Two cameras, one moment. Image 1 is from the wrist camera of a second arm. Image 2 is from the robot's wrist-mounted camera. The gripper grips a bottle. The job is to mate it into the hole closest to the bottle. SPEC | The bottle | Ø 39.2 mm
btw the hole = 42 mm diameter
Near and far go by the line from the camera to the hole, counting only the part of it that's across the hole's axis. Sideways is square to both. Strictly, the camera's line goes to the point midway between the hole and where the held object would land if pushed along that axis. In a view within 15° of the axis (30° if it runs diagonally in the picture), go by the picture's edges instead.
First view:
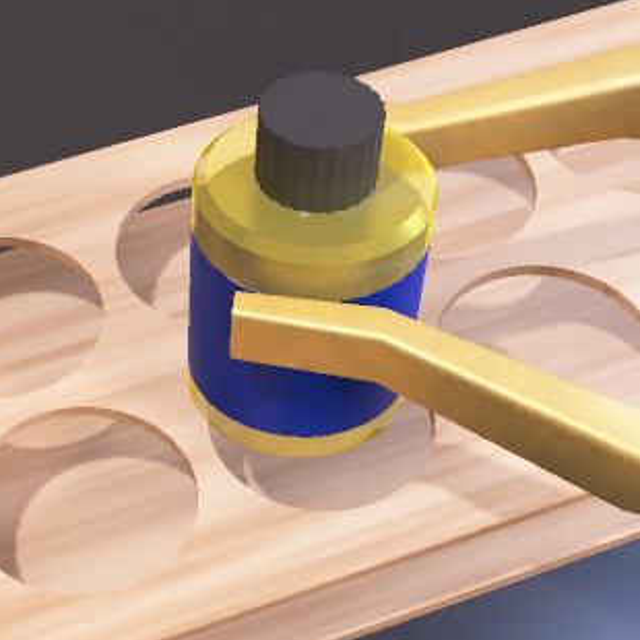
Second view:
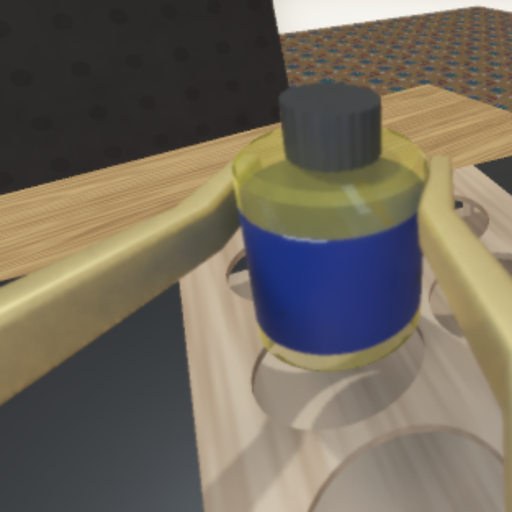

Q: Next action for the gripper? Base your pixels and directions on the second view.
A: Tilt the bottle's tail end 5° left, pivoting on its lower end. Shift the bottle 2.1 mm left and 5.0 mm towards the camera. Then guide it straight in.
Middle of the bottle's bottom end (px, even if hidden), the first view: [295, 385]
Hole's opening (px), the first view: [321, 419]
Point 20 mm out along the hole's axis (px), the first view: [330, 346]
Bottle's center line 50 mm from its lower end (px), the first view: [317, 155]
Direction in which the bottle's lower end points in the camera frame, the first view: [0.00, 0.60, 0.80]
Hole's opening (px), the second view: [341, 356]
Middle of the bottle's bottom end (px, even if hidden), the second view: [343, 316]
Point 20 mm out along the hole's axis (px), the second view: [330, 295]
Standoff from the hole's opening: 8.5 mm
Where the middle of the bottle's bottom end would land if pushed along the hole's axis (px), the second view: [347, 340]
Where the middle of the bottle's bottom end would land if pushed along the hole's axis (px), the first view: [292, 415]
